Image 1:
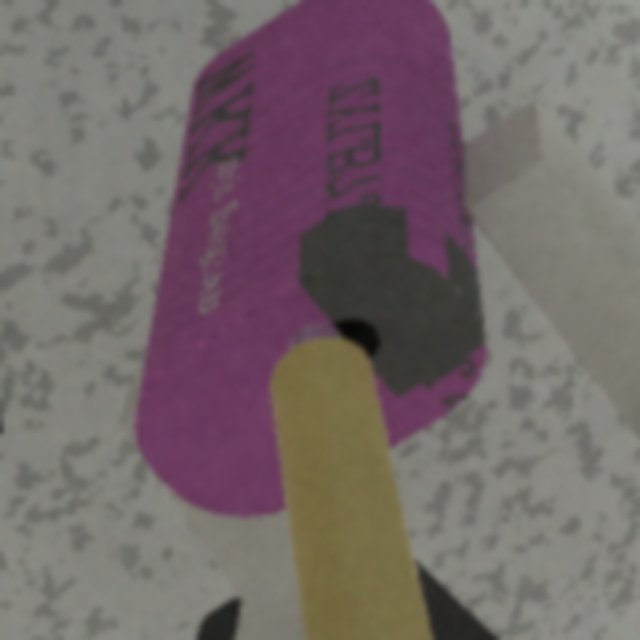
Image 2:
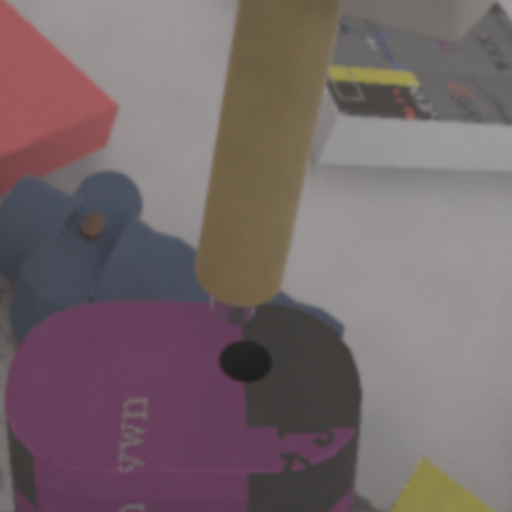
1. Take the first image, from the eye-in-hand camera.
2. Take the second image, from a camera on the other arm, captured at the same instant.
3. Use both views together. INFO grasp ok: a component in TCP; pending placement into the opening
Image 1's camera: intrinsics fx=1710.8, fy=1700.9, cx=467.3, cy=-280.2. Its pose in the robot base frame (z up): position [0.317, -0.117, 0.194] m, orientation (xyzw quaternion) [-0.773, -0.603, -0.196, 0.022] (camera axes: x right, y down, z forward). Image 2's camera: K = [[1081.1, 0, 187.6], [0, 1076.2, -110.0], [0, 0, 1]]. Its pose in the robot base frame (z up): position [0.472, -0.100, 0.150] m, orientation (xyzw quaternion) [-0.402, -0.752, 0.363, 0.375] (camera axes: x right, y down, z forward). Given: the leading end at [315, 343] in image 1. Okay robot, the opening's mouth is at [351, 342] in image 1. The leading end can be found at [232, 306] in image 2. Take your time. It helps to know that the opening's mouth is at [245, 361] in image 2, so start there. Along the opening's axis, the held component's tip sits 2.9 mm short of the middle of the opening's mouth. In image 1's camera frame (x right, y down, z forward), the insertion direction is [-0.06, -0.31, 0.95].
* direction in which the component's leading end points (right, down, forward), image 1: [-0.20, -0.30, 0.94]

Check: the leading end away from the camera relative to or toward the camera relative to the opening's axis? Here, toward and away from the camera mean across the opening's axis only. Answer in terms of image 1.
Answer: toward

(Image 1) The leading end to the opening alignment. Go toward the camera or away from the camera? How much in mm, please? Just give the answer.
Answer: 2 mm away
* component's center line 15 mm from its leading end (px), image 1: [338, 476]
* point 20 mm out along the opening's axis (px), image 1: [351, 524]
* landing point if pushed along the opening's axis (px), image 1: [315, 320]

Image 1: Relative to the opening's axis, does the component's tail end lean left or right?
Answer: right
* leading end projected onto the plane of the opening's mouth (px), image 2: [231, 330]
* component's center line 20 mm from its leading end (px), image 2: [264, 136]
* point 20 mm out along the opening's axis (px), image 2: [251, 180]
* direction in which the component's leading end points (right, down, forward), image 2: [-0.11, 0.88, 0.46]

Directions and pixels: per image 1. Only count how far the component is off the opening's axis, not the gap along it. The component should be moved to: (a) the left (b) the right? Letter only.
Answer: b

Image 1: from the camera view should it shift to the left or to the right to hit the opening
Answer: to the right

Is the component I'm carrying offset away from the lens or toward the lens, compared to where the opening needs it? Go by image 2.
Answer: It's offset away from the lens.
